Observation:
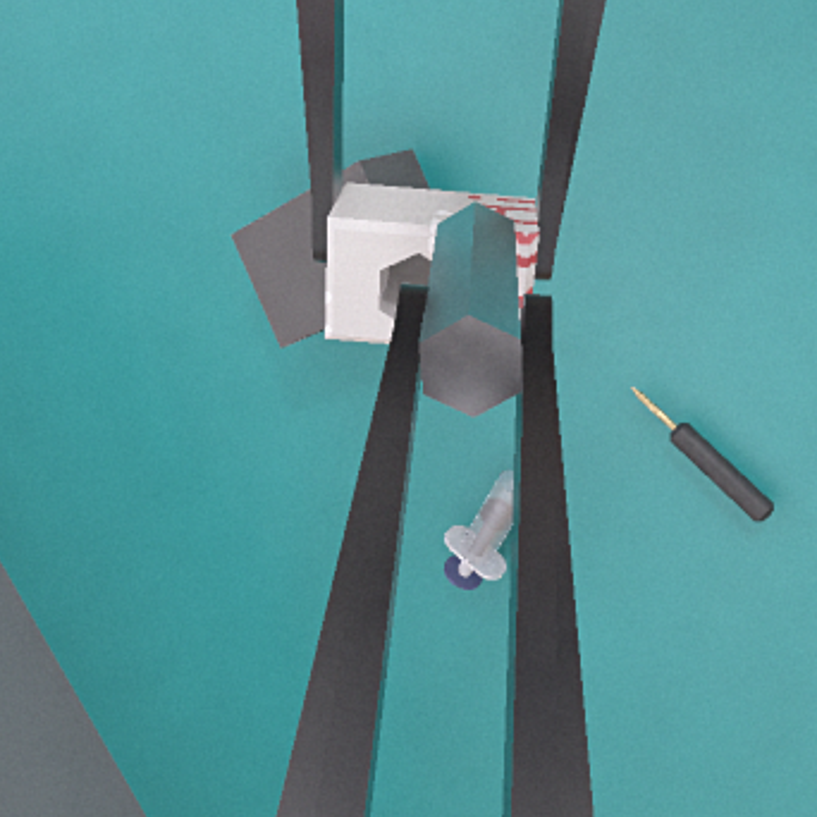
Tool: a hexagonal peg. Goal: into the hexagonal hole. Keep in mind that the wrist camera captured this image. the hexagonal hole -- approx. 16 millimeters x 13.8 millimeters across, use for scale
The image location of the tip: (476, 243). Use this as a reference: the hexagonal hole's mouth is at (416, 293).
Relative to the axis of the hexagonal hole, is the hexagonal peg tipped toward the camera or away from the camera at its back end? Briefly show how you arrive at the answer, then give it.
If it were straight, the hexagonal peg would be seen about 19° from end-on
It's seen about 21° from end-on
Its back end leans 21 - 19 = 2° away from the camera, so its tip points toward the camera
Final answer: away

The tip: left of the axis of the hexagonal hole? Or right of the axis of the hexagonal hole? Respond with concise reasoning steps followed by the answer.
Tip at (476, 243), hexagonal hole at (416, 293)
Gap along the axis ≈ 7.0 mm
Pushed straight in, it lands at (477, 231)
Its miss has a component of 51.7 px right
Scale that way ≈ 5.44 px/mm
Offset = 51.7 / 5.44 = 9.5 mm
Final answer: right

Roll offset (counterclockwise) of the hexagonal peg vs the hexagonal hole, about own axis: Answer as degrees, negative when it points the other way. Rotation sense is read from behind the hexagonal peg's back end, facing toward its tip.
7

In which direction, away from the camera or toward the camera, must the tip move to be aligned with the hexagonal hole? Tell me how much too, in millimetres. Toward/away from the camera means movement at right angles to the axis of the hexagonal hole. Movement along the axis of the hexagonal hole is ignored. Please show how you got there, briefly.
Tip at (476, 243), hexagonal hole at (416, 293)
Gap along the axis ≈ 7.0 mm
Pushed straight in, it lands at (477, 231)
Its miss has a component of 70.3 px toward the camera
Scale that way ≈ 5.11 px/mm
Offset = 70.3 / 5.11 = 13.8 mm
Final answer: away, 13.8 mm
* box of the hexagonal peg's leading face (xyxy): [437, 203, 515, 281]
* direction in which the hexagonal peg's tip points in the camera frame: [0.02, -0.43, 0.90]
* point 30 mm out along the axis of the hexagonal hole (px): (401, 362)
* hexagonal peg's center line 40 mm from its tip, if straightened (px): (470, 337)
